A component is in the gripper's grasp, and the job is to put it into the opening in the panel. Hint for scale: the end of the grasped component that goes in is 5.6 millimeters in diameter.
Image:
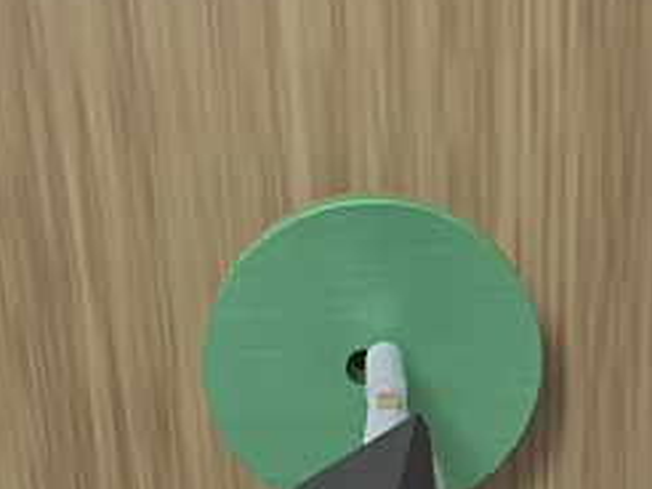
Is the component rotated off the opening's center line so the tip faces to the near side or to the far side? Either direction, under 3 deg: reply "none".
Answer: none
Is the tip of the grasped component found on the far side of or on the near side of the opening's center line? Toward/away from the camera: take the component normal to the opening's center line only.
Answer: Near side
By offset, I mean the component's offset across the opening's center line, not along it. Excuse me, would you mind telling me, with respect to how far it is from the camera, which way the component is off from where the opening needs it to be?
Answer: Too near the camera
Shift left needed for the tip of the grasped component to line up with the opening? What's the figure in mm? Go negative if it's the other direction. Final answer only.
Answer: +3
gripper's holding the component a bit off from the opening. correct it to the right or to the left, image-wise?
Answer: to the left
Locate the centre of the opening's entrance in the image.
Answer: (364, 368)
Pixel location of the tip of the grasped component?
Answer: (384, 355)
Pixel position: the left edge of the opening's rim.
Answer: (345, 368)
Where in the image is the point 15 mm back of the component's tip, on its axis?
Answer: (386, 394)
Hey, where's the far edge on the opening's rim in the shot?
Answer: (365, 385)
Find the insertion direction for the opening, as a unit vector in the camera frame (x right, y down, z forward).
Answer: [-0.03, -0.26, 0.96]
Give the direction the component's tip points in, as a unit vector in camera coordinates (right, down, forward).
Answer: [-0.03, -0.26, 0.96]
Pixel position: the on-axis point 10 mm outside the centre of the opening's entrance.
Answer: (364, 393)
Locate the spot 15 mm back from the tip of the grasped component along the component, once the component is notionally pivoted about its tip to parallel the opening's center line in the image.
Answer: (386, 394)
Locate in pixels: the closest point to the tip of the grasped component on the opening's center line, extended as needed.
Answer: (364, 369)
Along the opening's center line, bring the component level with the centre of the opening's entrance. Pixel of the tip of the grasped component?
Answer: (384, 354)
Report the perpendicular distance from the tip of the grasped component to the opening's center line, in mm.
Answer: 4
